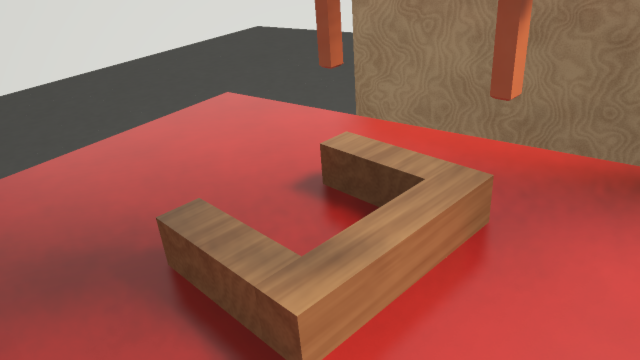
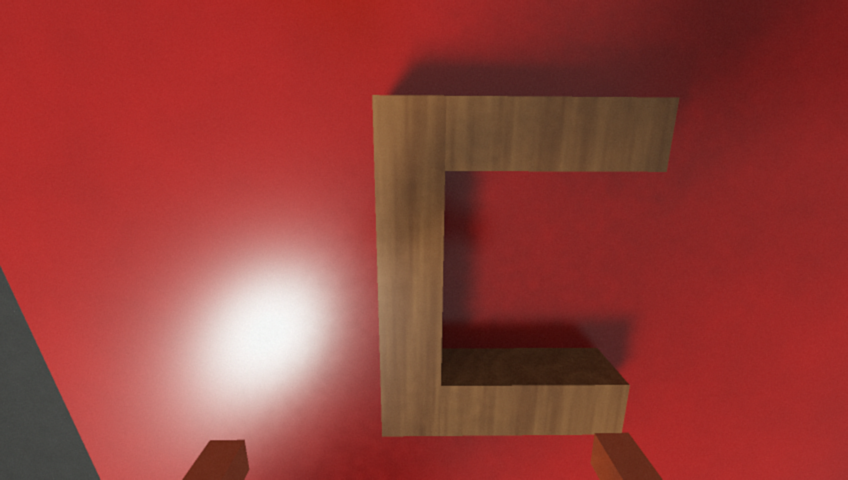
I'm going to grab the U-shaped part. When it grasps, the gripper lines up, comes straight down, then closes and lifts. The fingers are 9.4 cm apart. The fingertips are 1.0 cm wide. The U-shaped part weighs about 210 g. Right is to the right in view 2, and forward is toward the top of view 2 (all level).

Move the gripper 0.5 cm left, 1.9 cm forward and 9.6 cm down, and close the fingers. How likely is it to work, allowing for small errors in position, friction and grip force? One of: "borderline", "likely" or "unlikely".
likely

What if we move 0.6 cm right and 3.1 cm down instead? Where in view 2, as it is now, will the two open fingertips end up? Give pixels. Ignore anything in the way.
(305, 379) and (567, 375)

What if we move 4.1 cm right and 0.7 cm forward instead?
(399, 427) and (742, 421)
